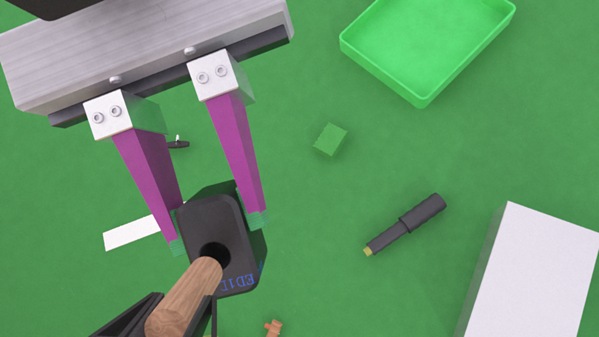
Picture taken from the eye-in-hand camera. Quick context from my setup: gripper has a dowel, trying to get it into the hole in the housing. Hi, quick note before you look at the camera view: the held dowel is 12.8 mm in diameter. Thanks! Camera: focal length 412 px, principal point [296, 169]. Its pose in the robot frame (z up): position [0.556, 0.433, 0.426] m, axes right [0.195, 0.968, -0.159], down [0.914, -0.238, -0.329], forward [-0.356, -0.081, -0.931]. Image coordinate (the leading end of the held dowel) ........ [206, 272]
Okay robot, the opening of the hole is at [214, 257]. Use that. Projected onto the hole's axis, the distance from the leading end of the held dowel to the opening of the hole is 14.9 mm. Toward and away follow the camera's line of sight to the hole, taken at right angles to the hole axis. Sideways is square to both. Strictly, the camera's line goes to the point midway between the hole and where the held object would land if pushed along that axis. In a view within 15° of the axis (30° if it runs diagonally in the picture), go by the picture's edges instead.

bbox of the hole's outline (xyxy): [199, 242, 230, 272]
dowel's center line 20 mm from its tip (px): [190, 295]
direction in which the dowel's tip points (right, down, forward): [0.04, -0.13, 0.99]
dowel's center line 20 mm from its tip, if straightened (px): [190, 297]
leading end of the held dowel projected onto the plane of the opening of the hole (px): [215, 257]
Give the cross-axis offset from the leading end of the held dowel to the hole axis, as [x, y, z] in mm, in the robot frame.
[-0.1, -0.1, 0.0]
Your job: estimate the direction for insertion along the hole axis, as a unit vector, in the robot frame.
[-0.50, 0.00, -0.87]
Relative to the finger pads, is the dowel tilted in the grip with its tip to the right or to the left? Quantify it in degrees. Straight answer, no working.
right, 0.5 degrees
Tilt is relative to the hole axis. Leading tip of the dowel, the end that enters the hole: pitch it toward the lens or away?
Toward the lens
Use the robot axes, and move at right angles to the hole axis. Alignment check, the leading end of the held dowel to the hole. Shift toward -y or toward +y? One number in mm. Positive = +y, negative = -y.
-0.1
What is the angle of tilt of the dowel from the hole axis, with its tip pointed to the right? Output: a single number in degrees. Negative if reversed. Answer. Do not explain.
1.5
